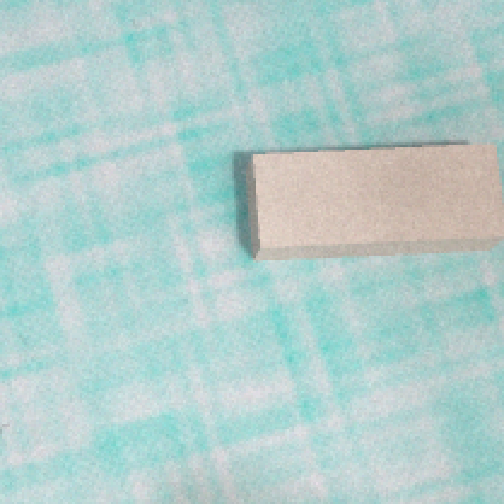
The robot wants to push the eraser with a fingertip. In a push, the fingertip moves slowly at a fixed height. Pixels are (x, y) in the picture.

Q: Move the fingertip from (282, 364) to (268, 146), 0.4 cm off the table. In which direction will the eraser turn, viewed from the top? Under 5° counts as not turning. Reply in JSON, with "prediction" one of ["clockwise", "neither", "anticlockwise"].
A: {"prediction": "clockwise"}
